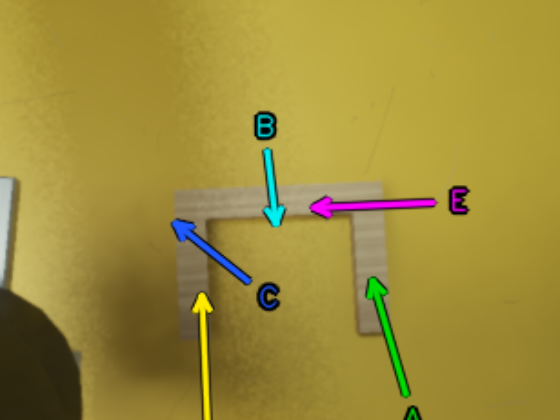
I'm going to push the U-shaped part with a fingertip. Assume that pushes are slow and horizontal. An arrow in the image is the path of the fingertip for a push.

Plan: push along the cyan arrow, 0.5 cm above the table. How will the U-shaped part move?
It slides along with almost no turn.
